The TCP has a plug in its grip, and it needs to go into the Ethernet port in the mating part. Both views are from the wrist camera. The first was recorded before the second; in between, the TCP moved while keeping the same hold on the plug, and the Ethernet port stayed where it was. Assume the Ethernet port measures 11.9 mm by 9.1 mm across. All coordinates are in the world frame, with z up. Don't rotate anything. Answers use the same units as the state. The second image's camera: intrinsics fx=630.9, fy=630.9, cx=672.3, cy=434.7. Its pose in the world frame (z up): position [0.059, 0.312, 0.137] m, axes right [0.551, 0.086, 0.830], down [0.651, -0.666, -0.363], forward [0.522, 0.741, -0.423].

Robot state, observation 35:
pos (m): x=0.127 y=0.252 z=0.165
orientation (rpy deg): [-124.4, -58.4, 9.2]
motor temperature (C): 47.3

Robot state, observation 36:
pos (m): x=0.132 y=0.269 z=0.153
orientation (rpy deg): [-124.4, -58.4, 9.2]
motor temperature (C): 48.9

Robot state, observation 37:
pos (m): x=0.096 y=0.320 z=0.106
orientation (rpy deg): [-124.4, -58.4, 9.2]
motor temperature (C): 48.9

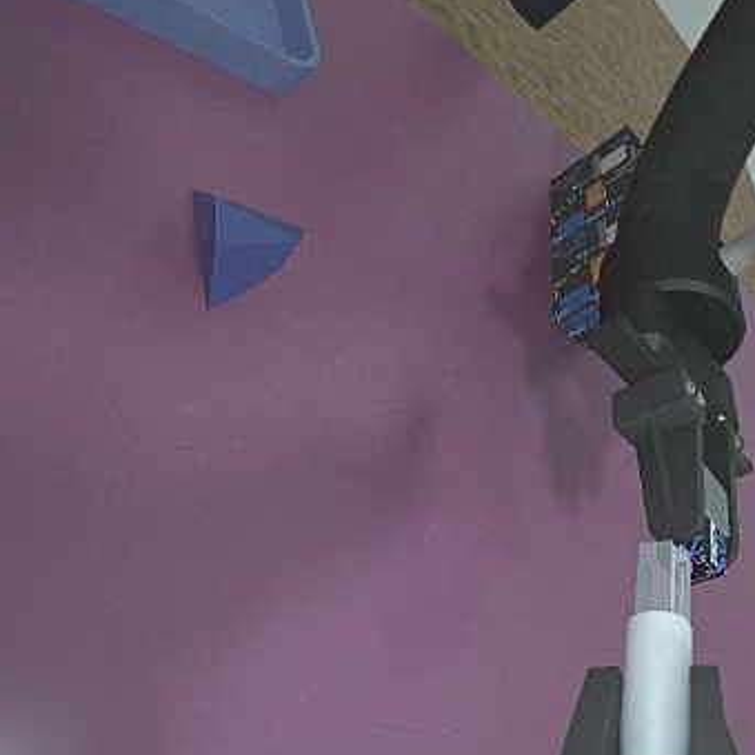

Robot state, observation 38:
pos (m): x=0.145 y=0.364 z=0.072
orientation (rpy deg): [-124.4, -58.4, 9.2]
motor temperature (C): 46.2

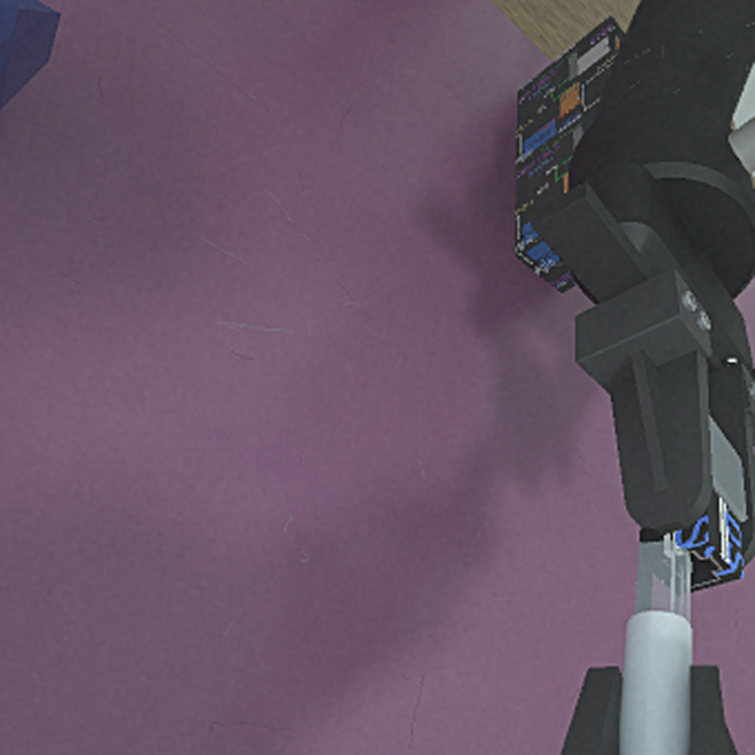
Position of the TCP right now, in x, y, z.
x=0.145 y=0.364 z=0.072

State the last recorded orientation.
[-124.4, -58.4, 9.2]

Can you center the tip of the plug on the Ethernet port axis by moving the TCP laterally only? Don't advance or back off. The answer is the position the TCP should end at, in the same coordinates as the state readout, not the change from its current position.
x=0.158 y=0.365 z=0.071
